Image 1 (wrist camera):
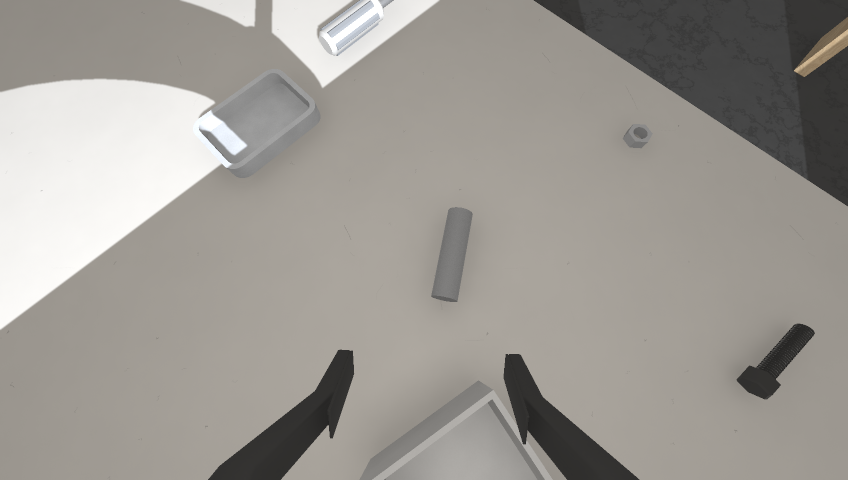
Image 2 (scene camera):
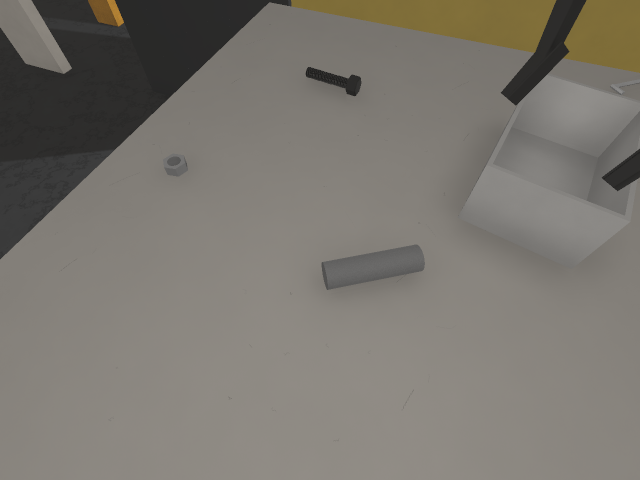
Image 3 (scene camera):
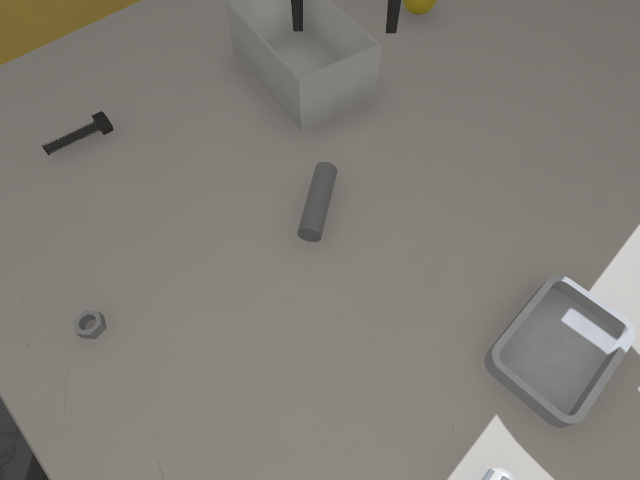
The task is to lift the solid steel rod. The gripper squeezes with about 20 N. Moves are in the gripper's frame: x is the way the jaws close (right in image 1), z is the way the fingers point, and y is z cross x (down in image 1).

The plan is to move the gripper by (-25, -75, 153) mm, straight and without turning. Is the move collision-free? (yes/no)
yes
